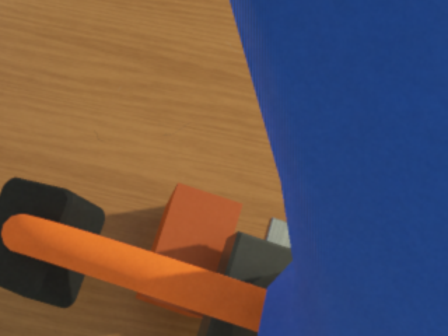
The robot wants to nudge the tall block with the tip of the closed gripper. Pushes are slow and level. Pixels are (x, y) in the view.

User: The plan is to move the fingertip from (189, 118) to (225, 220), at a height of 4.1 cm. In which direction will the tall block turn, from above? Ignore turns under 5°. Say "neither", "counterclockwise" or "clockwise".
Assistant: clockwise
